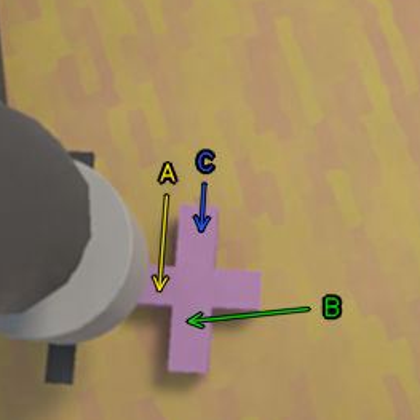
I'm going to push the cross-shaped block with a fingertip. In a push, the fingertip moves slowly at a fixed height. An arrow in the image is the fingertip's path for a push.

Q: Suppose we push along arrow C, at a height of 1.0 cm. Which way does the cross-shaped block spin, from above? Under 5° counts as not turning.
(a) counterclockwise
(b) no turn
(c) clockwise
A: b
